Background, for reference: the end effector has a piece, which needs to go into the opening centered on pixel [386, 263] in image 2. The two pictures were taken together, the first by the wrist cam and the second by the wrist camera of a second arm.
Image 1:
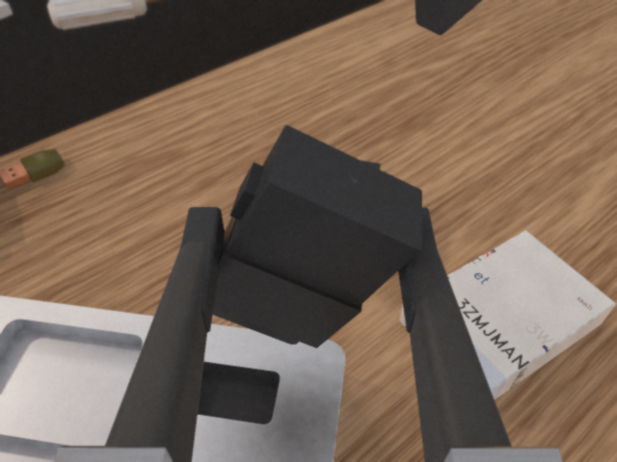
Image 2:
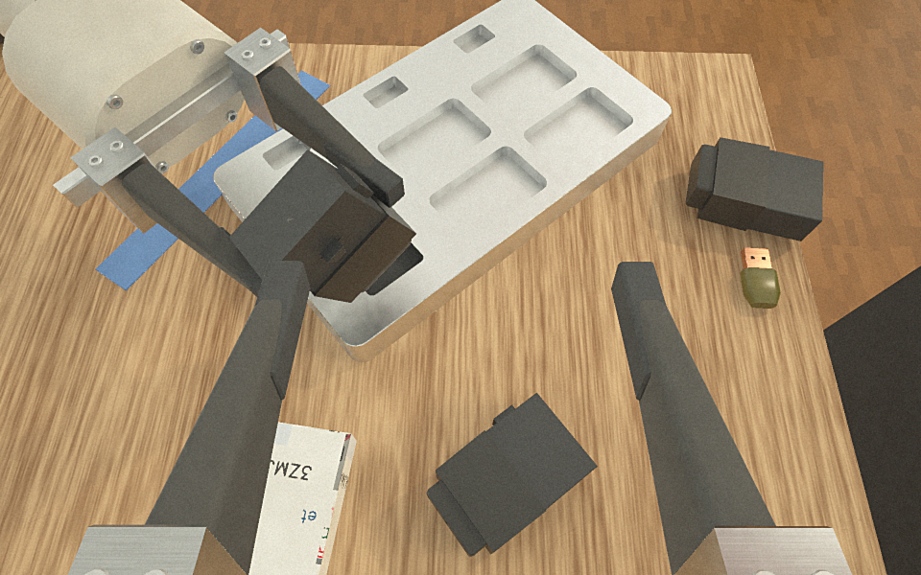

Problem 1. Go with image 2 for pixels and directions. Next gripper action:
Swing the piece's top 23° to the right and 11° further from the camera, pivoting on its tip. Move the piece 0.0033 m to the right and 0.0142 m further from the camera. Then slide it straight in.

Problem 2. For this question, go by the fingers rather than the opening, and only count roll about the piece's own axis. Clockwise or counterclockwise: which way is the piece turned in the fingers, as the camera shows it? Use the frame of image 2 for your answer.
clockwise

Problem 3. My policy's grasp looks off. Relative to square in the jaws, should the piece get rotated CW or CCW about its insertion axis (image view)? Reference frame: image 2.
CCW
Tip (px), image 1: (257, 306)
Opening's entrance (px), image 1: (230, 391)
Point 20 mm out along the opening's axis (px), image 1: (223, 362)
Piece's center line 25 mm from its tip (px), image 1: (291, 263)
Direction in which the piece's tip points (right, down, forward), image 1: [-0.43, 0.56, 0.71]
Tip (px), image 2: (375, 253)
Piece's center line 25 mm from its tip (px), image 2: (343, 239)
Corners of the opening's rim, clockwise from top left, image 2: (346, 268), (400, 231), (426, 258), (371, 298)
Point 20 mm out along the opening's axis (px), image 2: (381, 241)
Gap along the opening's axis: 0.0356 m
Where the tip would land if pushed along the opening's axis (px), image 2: (385, 292)
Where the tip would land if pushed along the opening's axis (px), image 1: (264, 364)
